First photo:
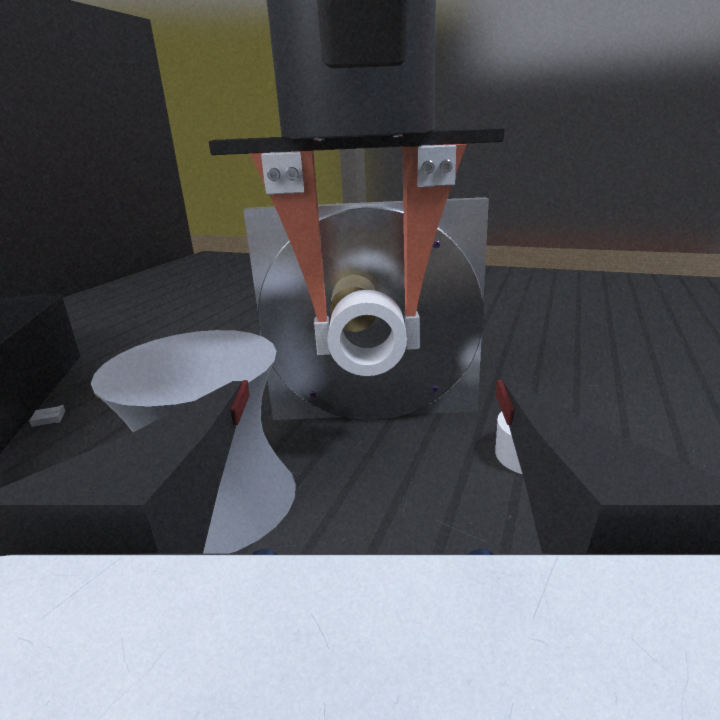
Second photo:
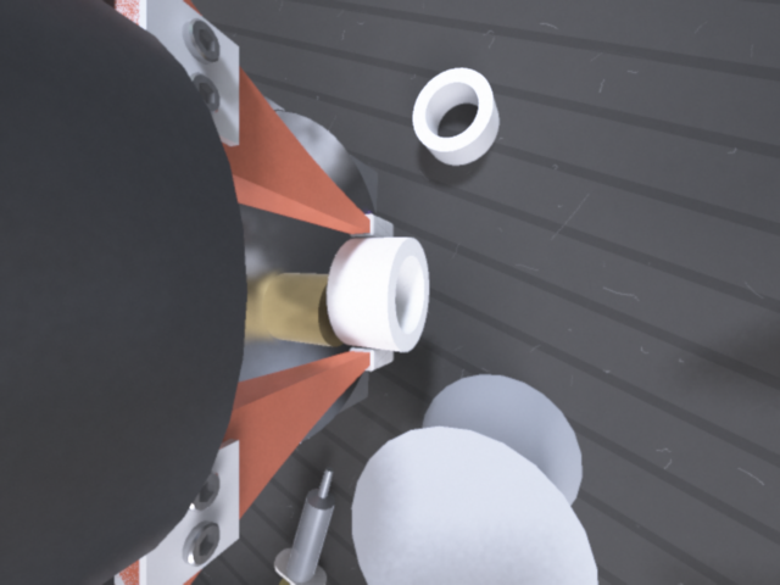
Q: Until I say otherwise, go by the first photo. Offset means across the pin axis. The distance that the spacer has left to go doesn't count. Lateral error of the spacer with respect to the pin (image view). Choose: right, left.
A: Right

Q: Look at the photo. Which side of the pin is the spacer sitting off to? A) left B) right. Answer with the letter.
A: B

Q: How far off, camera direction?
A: 8 mm too far from the camera.

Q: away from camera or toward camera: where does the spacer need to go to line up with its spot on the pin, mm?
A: toward camera, 8 mm
